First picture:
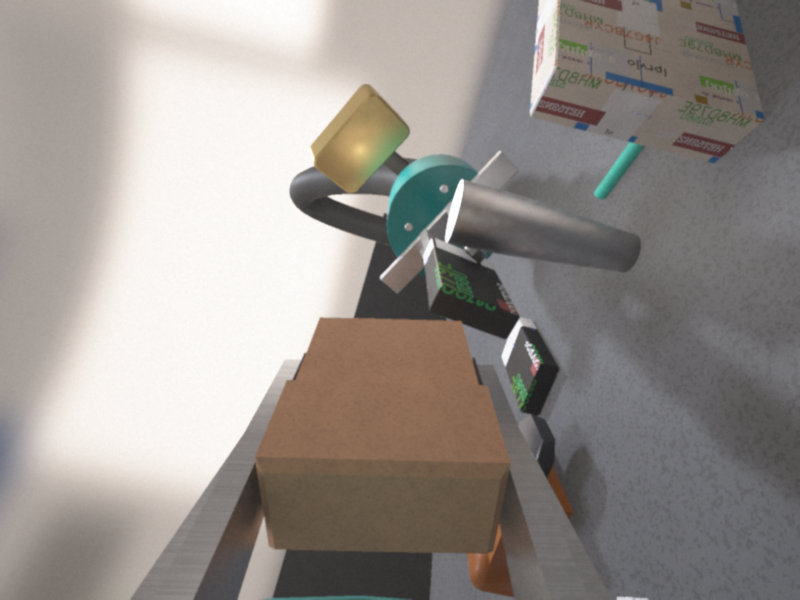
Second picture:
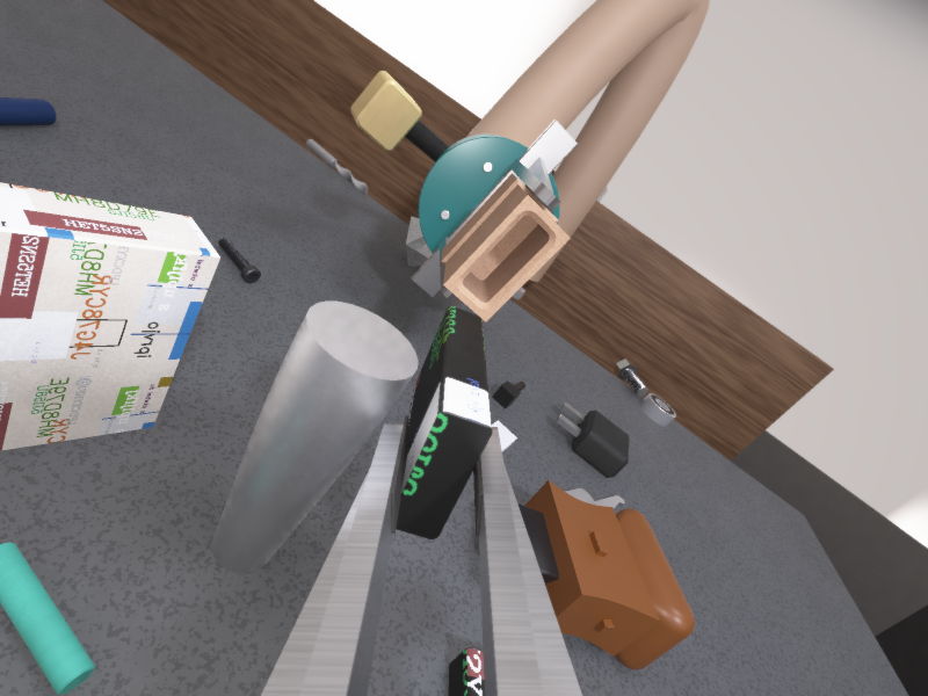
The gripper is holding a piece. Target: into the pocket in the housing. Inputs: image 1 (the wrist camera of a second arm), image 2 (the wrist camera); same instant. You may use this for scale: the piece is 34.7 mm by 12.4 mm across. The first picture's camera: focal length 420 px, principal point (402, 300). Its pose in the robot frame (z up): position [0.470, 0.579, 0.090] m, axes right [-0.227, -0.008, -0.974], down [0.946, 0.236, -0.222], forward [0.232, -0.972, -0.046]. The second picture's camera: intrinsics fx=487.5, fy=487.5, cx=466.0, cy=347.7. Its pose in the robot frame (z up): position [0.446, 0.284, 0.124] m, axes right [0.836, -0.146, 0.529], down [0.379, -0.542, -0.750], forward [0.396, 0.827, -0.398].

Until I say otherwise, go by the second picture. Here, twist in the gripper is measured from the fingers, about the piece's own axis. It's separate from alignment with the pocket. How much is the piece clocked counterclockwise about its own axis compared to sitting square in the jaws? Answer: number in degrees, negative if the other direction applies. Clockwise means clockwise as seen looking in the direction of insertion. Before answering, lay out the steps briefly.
Across its tip, its midline runs from (429, 349) to (463, 361)
Square in the fingers, that would run from (428, 354) to (465, 356)
So it's rolled about 20° clockwise
Final answer: -20
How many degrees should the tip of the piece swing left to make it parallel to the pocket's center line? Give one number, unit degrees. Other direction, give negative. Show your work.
Tip at (446, 355)
50 mm back along its center line: (440, 444)
If it were straight, that would be at (441, 443)
The difference has a component of 0.8 px left
At about 4.08 px/mm, that's 0.8 / 4.08 = 0.2 mm
Its back end leans asin(0.2 / 50) = 0° that way
Final answer: 0
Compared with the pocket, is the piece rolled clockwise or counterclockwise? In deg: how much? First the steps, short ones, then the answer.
Across its tip, its midline runs from (429, 349) to (463, 361)
Matched to the pocket, that would run from (432, 344) to (460, 366)
So it's rolled about 20° counterclockwise
Final answer: counterclockwise, 20°
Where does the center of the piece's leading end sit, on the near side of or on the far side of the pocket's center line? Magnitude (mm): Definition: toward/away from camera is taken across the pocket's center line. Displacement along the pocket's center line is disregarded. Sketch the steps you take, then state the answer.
The second picture: tip at (446, 355), pocket at (505, 262)
The first picture: tip at (475, 313), pocket at (390, 349)
Let g be the gap along the axis, d the offset away from the second picture's camera, and s the offset to the right in the second picture
s ≈ -23.7 mm
In the second picture it looks 23.1 mm out along the axis: 0.27 g + 0.94 d + 0.23 s = 23.1
In the first picture it looks 15.4 mm out along the axis: 0.53 g - 0.62 d - 0.58 s = 15.4
Solving: g = 28.9 mm, d = 22.1 mm
Final answer: far side, 22.1 mm
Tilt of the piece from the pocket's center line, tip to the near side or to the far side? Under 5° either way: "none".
none
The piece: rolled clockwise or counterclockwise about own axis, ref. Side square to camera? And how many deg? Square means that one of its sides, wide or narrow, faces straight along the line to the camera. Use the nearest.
clockwise, 18°
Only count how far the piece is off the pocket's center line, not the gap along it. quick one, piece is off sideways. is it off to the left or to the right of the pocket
to the left
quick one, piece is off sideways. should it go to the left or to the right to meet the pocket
to the right
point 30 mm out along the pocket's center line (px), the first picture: (392, 308)
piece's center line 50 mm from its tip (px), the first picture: (460, 268)
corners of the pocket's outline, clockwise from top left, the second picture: (527, 213), (553, 238), (485, 306), (460, 284)
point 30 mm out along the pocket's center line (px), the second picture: (513, 286)
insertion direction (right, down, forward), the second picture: [-0.01, -0.42, 0.91]
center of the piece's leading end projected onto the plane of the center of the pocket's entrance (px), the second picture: (448, 323)
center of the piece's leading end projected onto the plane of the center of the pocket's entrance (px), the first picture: (489, 354)
